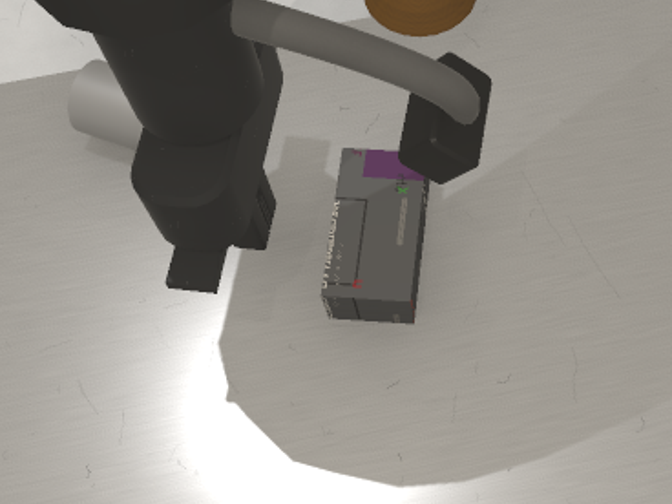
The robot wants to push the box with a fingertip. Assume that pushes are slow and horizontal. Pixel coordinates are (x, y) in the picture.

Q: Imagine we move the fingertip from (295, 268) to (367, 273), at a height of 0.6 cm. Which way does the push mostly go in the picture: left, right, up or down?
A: right

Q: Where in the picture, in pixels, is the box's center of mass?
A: (378, 235)

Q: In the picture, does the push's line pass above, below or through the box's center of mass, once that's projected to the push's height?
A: Below it

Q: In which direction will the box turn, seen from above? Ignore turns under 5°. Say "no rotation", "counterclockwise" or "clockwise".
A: counterclockwise
